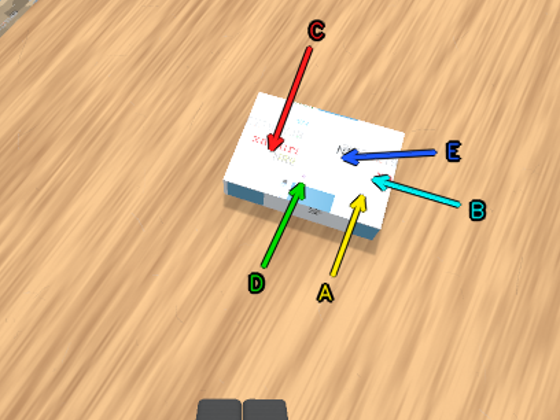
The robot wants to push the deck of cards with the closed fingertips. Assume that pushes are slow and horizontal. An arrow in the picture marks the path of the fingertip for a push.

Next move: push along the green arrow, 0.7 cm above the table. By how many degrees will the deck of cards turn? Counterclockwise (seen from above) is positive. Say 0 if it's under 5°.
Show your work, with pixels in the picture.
The push goes from (263, 265) to (301, 185).
In the picture, it goes mostly up.
The center of mass is at (313, 163).
The push's line passes through the center of mass.
Pushing up, through the center of mass, slides it with almost no turn.
Answer: 0
